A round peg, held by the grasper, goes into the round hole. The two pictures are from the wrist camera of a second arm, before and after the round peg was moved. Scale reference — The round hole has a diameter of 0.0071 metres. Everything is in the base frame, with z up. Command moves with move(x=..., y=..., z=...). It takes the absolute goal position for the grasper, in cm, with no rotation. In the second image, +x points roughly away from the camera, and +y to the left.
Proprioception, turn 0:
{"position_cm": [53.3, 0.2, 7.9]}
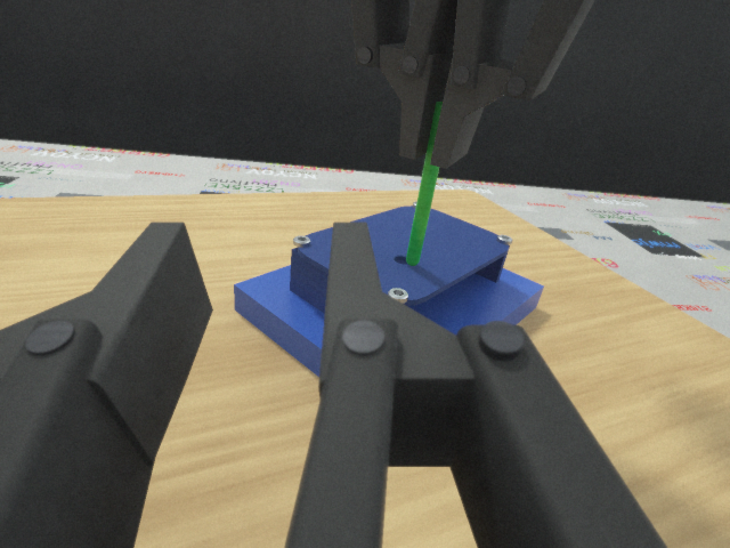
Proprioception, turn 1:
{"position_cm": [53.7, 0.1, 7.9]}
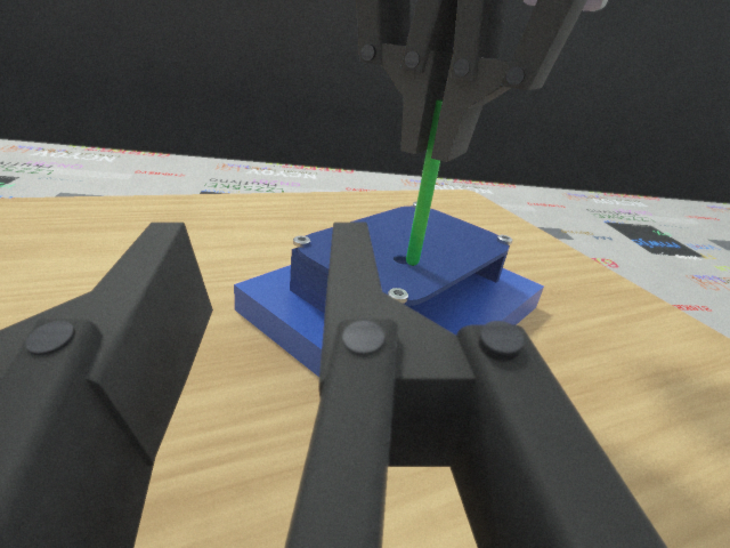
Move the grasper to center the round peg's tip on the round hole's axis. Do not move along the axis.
move(x=54.1, y=0.4, z=7.9)
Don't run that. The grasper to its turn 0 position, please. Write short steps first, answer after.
Now at [53.7, 0.1, 7.9]
Move by [-0.4, 0.1, 0.0]
x: 53.7 - 0.4 = 53.3
y: 0.1 + 0.1 = 0.2
z: 7.9 + 0.0 = 7.9
=> move(x=53.3, y=0.2, z=7.9)
